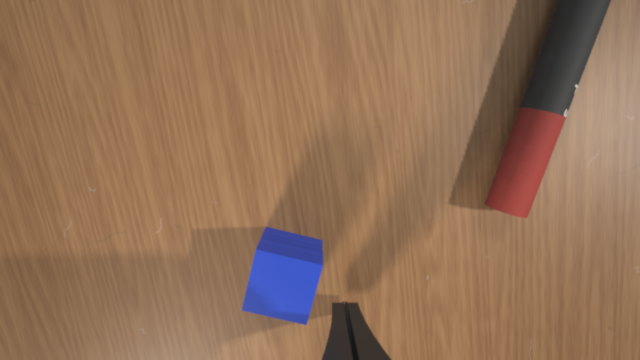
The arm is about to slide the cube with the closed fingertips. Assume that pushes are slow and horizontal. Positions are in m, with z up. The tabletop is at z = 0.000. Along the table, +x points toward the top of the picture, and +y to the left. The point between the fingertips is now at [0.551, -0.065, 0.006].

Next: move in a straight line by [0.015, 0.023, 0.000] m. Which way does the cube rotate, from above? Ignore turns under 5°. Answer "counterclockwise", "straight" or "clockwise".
clockwise
